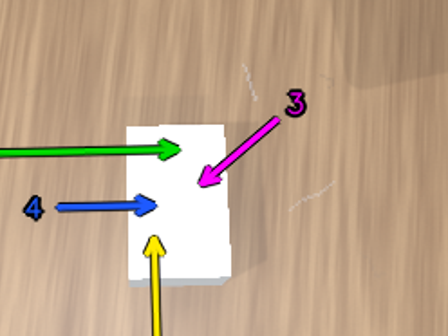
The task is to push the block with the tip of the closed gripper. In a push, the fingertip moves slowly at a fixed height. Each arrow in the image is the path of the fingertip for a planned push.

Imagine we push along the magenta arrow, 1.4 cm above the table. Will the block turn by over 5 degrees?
Yes.
